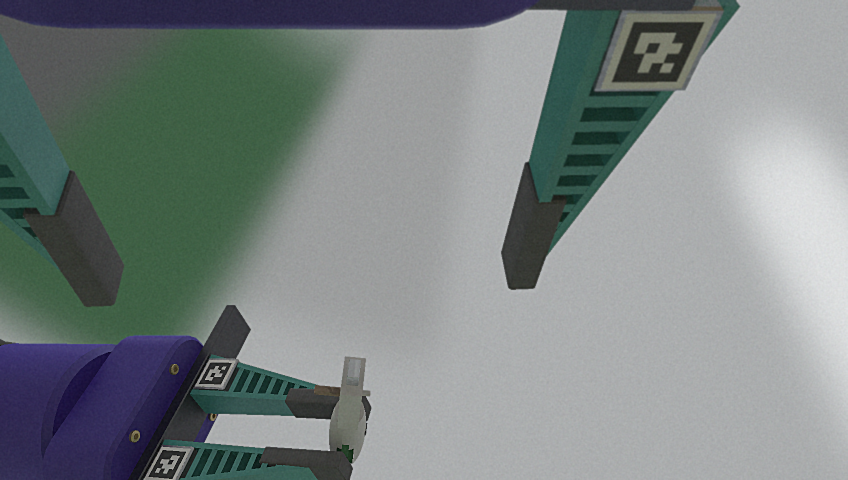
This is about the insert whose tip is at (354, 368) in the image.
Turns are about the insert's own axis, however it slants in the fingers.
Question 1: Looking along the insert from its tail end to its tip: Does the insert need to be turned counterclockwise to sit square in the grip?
Yes
